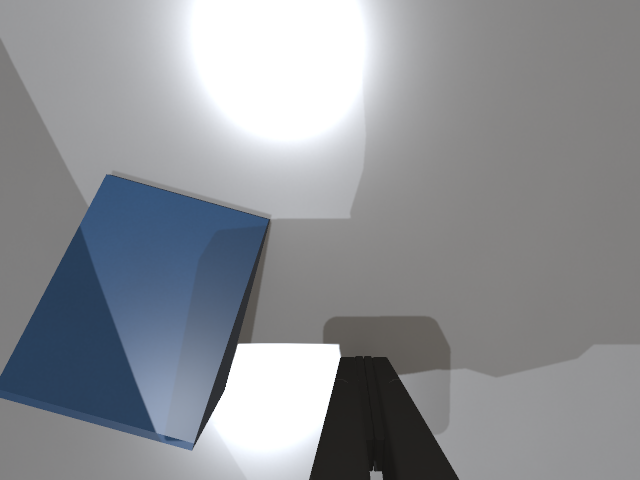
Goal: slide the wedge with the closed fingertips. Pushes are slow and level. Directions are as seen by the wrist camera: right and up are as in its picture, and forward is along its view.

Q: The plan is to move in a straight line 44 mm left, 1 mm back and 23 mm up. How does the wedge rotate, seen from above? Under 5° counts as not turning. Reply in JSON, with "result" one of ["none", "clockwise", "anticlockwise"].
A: {"result": "anticlockwise"}

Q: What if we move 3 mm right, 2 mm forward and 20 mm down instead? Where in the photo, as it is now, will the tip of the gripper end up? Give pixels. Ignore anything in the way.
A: [372, 434]

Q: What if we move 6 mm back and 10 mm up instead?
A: [365, 341]

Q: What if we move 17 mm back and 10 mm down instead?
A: [369, 429]
